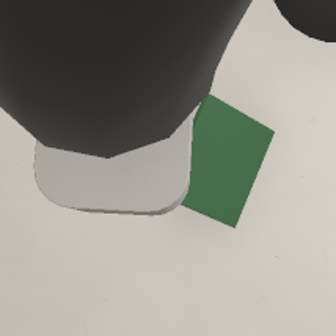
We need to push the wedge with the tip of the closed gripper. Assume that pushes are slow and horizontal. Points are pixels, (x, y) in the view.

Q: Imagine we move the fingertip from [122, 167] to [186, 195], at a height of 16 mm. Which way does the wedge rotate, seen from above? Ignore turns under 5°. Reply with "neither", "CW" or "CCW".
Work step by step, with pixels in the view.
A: In the view, it goes mostly right.
The center of mass is at [210, 158].
The push's line passes below the center of mass.
Pushing right, below the center of mass, turns it counterclockwise.
Answer: CCW
